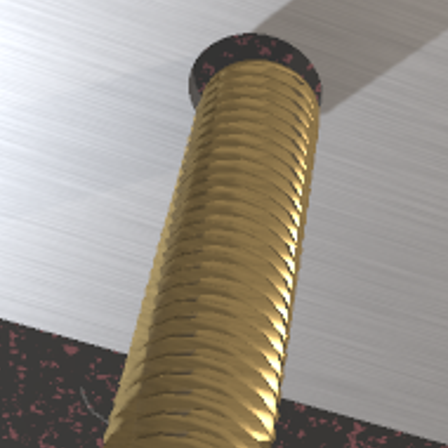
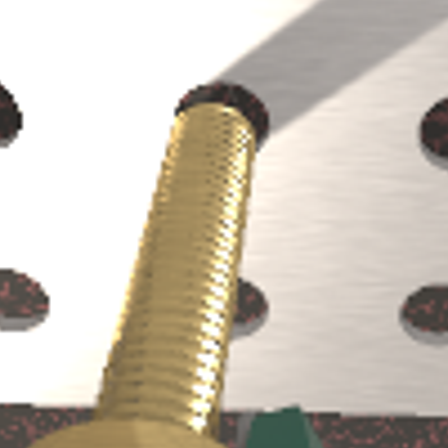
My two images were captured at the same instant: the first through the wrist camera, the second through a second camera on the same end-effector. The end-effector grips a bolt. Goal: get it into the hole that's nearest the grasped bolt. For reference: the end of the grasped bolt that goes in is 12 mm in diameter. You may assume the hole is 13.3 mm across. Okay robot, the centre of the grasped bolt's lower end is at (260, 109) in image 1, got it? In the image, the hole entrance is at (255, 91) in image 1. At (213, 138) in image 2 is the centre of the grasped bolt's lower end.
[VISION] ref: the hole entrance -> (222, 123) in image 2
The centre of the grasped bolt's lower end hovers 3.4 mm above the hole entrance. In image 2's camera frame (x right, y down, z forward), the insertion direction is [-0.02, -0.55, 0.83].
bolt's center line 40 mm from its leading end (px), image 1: (200, 393)
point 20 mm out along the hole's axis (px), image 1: (229, 209)
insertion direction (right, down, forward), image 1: [-0.02, -0.56, 0.83]
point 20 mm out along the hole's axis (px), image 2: (205, 208)
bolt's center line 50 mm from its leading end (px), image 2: (156, 419)
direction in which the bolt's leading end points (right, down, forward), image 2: [-0.02, -0.55, 0.83]
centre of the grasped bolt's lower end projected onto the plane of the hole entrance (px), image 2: (216, 125)
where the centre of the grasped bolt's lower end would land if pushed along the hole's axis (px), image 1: (264, 90)
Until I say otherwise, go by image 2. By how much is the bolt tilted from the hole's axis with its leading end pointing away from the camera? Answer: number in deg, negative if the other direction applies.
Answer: 0
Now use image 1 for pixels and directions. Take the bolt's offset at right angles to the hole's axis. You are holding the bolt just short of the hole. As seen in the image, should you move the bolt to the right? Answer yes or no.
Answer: No
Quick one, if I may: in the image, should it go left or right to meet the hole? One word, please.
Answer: left
